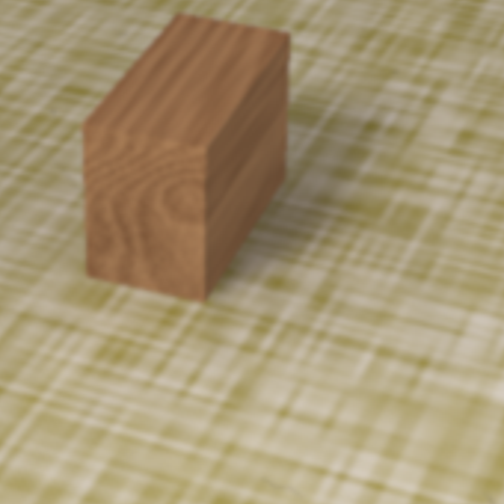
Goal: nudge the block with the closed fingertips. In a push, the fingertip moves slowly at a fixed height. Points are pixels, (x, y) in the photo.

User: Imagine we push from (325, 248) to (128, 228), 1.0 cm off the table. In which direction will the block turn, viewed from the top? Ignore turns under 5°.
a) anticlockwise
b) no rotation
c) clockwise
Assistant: c
